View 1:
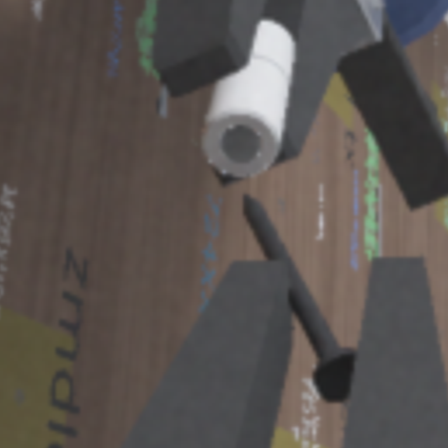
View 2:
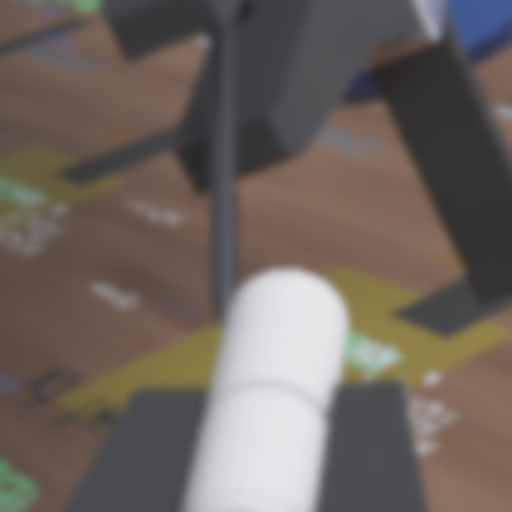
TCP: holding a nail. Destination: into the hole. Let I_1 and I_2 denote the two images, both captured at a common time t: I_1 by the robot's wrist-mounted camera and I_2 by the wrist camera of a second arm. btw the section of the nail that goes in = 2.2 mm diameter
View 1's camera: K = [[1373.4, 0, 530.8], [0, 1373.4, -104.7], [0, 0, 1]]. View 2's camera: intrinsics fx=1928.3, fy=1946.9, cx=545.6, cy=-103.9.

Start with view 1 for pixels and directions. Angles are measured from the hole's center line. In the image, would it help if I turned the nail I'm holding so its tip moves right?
Yes
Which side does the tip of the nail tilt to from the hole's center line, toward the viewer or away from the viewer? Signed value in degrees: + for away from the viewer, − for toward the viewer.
6
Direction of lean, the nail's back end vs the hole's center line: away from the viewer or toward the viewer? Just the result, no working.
toward
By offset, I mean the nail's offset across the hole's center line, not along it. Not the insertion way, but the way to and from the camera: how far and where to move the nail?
5 mm closer to the camera
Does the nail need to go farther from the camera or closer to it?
Closer to the camera, by 5 mm.
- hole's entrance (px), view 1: (240, 144)
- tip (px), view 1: (244, 194)
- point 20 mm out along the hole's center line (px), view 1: (217, 252)
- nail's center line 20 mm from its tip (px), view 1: (297, 292)
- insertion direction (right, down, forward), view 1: [-0.09, -0.33, 0.94]
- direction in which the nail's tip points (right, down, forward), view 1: [-0.43, -0.28, 0.86]
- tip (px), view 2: (224, 328)
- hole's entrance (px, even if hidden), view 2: (288, 318)
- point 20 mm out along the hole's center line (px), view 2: (315, 173)
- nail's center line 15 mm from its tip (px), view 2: (223, 170)
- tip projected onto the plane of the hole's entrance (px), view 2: (221, 341)
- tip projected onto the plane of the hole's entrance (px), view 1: (246, 187)
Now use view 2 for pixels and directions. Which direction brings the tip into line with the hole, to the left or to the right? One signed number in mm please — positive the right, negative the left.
4
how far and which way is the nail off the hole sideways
4 mm left
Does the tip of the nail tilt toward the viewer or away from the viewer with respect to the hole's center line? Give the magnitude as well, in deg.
17 degrees away
